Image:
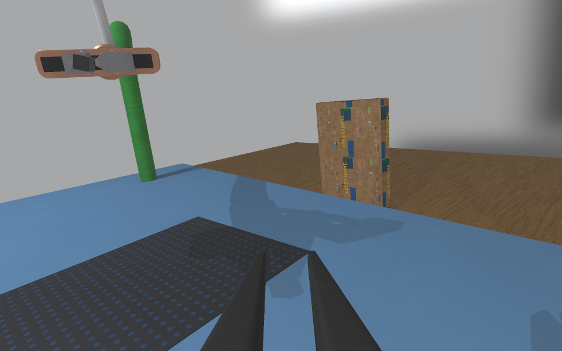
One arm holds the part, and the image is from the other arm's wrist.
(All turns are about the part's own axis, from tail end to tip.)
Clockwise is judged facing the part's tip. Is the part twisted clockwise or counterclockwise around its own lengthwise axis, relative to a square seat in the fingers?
Clockwise
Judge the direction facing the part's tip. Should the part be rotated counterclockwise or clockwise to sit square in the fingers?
Counterclockwise
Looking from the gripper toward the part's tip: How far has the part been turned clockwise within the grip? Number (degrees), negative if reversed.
-15
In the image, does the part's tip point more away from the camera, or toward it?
Toward
